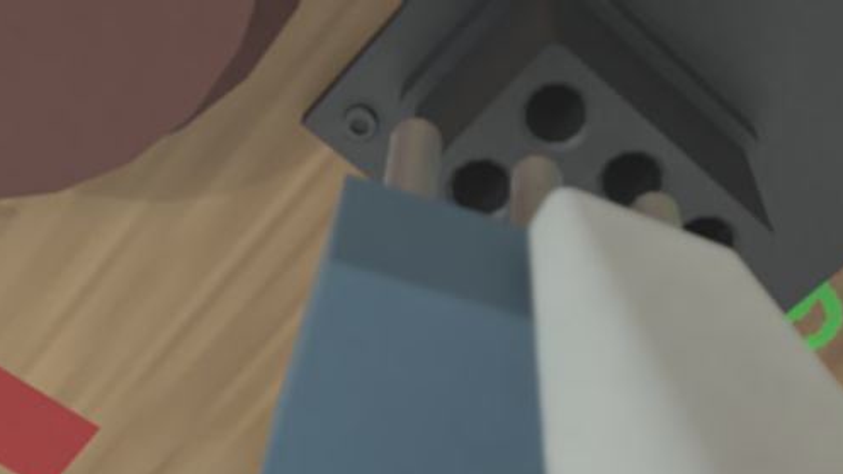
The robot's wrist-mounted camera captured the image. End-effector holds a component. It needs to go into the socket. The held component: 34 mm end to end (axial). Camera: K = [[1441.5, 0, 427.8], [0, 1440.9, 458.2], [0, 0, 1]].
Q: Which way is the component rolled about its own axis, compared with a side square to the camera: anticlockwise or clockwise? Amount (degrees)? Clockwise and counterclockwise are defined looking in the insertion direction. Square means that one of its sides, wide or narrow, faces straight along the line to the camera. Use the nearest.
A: 19° clockwise
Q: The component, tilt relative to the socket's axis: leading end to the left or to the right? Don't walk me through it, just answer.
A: Right
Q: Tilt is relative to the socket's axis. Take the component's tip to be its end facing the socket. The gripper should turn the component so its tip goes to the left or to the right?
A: So the tip goes to the left.
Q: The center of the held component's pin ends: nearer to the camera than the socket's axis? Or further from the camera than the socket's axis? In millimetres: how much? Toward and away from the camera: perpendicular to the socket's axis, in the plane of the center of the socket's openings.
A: 11.5 mm nearer
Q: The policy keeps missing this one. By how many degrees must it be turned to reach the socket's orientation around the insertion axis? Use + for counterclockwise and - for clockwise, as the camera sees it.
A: -24°
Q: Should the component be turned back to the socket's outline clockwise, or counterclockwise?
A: clockwise
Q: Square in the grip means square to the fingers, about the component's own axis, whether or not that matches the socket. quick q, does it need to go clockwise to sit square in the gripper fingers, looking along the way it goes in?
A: yes
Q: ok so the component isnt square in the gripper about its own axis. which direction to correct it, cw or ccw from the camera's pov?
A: cw
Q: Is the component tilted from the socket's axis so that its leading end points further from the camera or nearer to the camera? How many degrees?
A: 2° nearer
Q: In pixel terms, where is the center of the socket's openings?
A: (594, 219)
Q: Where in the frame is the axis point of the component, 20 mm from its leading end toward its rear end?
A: (513, 348)
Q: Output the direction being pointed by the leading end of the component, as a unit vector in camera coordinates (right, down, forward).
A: [0.06, -0.64, 0.76]
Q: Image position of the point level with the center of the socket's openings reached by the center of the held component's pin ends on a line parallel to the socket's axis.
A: (510, 136)
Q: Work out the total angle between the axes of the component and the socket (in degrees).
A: 3
